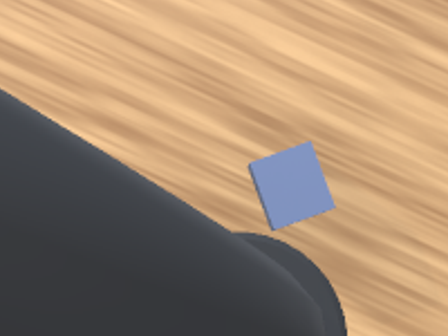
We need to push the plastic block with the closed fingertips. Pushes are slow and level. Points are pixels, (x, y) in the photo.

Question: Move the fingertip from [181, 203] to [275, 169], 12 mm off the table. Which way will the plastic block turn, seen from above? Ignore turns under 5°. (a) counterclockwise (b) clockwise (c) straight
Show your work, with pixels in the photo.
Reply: In the photo, it goes mostly right.
The center of mass is at [290, 186].
The push's line passes above the center of mass.
Pushing right, above the center of mass, turns it clockwise.
Answer: b
